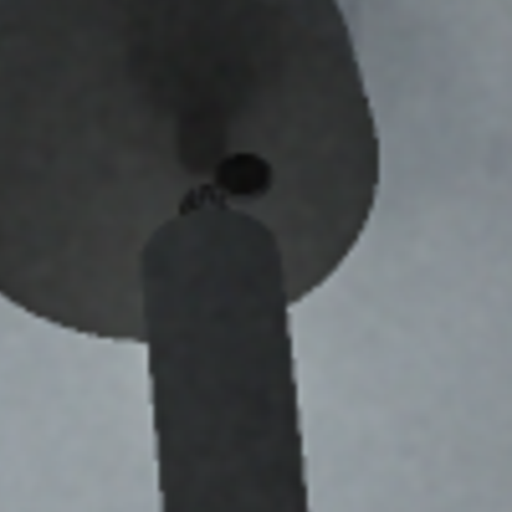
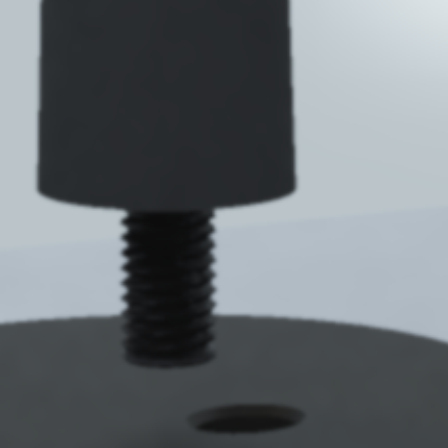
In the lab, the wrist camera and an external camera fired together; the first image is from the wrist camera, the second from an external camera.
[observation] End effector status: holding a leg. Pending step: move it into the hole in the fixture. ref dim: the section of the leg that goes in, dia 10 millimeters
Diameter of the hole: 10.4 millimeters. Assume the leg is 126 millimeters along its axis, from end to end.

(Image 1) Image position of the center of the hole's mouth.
(243, 178)

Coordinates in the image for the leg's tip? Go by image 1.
(204, 204)

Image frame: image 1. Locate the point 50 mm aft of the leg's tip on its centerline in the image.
(223, 391)

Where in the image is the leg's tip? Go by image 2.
(169, 357)

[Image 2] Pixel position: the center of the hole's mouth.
(245, 418)

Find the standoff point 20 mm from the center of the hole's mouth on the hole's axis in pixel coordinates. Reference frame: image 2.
(239, 228)

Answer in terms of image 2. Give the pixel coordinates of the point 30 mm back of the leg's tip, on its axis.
(166, 71)

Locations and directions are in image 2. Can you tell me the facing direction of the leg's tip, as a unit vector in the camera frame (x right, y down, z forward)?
[-0.03, 0.98, 0.19]

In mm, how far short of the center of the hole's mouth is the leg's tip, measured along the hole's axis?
6.1 mm

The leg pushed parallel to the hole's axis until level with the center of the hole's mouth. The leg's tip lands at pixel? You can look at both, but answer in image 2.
(171, 414)

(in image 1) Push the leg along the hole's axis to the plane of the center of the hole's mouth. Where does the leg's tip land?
(203, 185)

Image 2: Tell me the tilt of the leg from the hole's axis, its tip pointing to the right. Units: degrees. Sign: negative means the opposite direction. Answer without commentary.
-2

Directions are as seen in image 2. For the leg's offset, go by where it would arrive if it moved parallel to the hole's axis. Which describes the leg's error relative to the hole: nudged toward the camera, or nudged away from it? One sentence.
It's nudged away from the camera.

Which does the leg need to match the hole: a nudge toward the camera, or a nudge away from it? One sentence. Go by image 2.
It needs a nudge toward the camera.

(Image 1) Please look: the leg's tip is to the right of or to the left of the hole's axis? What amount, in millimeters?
left, 8.1 mm

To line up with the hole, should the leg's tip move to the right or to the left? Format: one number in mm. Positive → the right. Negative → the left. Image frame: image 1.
8.1
